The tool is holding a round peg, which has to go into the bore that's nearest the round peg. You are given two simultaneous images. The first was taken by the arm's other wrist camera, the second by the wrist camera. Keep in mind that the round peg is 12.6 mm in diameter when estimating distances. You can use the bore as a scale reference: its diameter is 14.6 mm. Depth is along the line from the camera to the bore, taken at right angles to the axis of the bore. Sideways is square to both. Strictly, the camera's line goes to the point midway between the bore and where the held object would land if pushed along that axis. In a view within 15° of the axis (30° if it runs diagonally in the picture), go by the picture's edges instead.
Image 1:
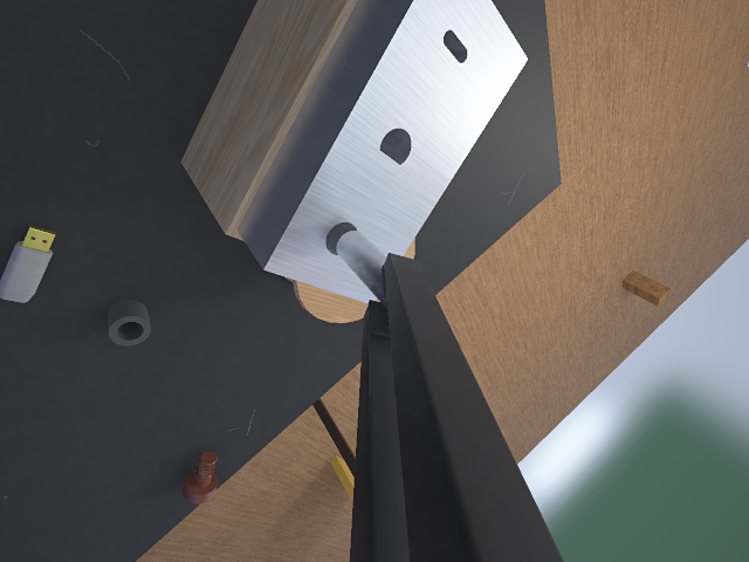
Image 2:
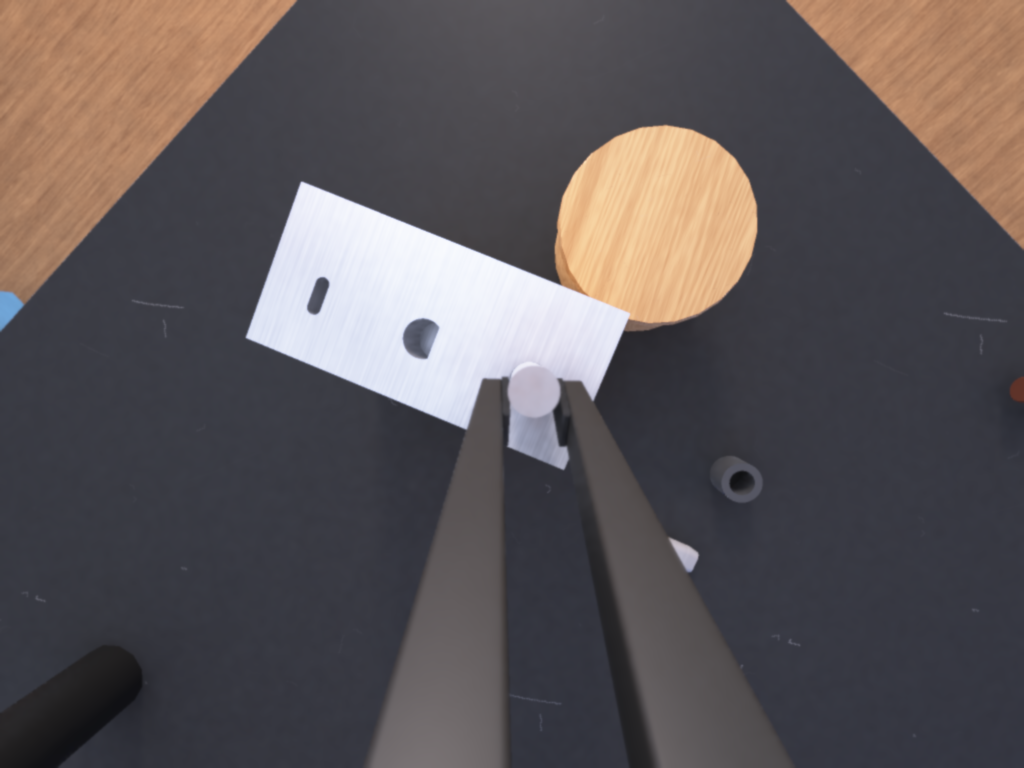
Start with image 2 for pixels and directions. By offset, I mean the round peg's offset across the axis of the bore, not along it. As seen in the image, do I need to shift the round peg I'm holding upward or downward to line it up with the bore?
downward
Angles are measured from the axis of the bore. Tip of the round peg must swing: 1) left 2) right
2
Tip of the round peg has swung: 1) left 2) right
1
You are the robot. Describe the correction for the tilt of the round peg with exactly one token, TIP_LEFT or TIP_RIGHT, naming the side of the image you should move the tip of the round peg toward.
TIP_RIGHT
